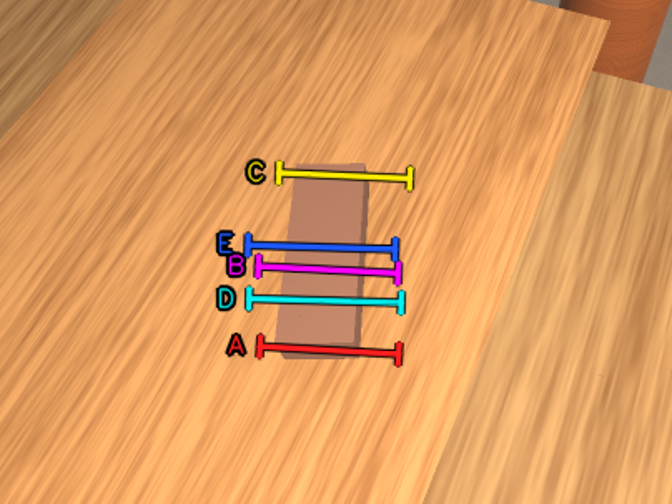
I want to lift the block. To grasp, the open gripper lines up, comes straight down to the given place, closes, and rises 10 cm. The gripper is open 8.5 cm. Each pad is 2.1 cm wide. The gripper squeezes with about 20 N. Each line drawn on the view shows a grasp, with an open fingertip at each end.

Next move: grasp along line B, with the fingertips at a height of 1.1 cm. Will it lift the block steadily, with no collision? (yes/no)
yes
